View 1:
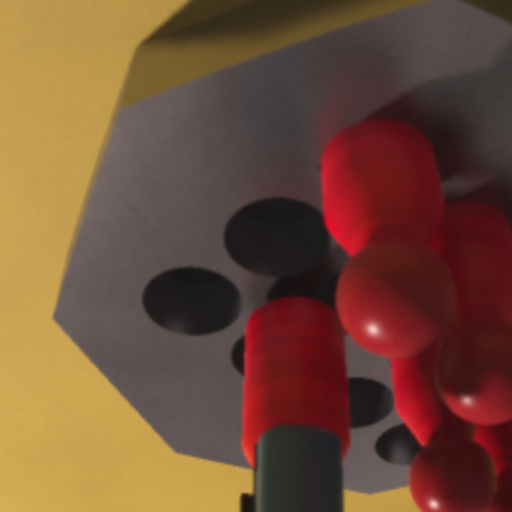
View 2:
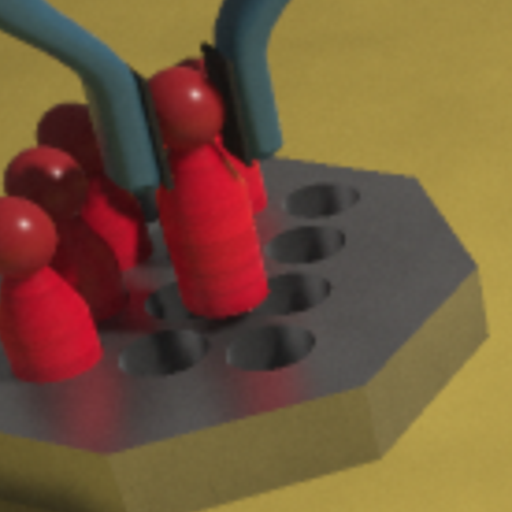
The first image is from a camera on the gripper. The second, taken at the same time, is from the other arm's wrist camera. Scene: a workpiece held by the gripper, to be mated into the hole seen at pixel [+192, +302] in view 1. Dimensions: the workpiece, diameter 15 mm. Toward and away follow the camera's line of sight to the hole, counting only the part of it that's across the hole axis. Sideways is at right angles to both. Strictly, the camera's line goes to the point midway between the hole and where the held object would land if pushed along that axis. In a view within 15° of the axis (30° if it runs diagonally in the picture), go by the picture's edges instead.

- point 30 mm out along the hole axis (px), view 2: (229, 192)
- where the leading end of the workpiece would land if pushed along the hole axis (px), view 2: (230, 312)
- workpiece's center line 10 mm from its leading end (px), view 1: (295, 380)
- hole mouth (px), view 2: (270, 347)

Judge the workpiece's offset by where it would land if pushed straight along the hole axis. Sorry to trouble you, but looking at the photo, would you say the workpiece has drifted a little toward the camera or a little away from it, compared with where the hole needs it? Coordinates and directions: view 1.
away

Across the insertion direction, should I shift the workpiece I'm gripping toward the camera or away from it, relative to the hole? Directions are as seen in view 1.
I should shift it toward the camera.
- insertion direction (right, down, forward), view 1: [-0.01, -0.80, 0.60]
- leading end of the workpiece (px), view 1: (295, 327)
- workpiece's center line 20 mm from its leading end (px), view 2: (202, 195)
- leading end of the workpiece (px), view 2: (226, 297)
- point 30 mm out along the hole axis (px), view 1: (178, 470)
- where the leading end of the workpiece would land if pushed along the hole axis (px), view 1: (294, 311)

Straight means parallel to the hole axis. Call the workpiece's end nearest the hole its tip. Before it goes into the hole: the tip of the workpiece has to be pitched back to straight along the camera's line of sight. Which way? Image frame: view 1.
Away from the lens

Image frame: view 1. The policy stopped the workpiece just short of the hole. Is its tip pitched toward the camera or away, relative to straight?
Its tip is pitched toward the camera.

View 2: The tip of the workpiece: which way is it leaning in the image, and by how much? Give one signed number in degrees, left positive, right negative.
2°
